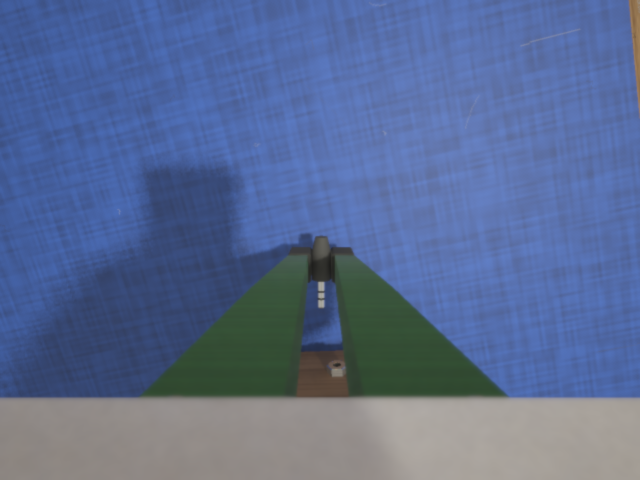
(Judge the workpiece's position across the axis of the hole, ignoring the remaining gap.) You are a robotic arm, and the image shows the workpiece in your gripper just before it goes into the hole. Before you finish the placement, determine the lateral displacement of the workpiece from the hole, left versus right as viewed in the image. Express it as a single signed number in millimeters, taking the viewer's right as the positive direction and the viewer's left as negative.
-6 mm

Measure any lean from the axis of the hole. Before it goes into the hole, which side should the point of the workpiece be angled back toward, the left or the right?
It should be angled back toward the right.

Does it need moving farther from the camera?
No.

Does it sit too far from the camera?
Yes.
